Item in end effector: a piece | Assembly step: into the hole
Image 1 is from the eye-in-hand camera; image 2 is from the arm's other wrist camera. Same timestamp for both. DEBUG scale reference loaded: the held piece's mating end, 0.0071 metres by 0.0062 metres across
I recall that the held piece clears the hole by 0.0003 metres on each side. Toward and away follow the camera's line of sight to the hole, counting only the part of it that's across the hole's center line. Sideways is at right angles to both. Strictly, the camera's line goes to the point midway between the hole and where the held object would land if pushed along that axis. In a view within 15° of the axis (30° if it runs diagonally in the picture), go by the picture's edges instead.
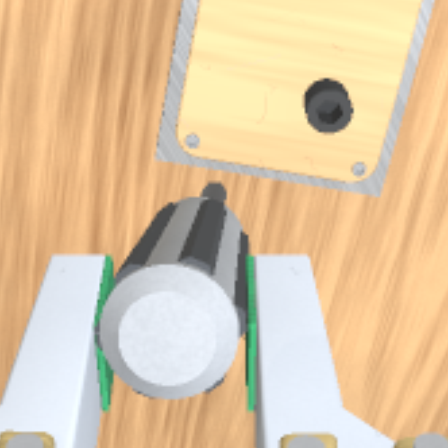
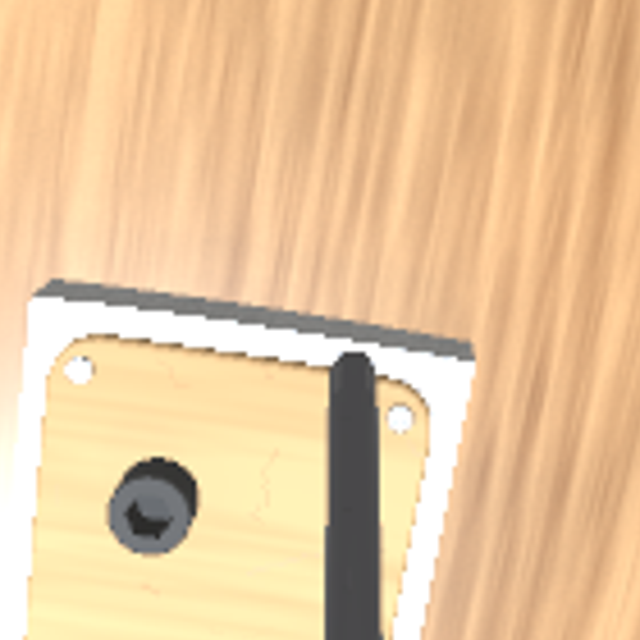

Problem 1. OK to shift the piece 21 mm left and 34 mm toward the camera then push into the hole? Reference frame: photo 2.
No. That move goes the wrong way. Swing the piece's back end 10 degrees left and 17 degrees toward the camera, pivoting on its tip. Roll it 11 degrees clockwise, as seen from its back end. Shift the piece 21 mm left and 34 mm away from the camera. Then guide it straight in.
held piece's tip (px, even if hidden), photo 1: (215, 192)
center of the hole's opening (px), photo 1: (329, 112)
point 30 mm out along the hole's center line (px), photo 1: (342, 156)
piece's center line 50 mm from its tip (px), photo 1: (206, 219)
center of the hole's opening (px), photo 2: (148, 516)
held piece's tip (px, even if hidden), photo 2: (353, 367)
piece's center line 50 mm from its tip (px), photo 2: (353, 589)
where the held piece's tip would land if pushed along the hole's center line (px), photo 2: (354, 364)
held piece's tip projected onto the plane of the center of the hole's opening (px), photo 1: (214, 188)
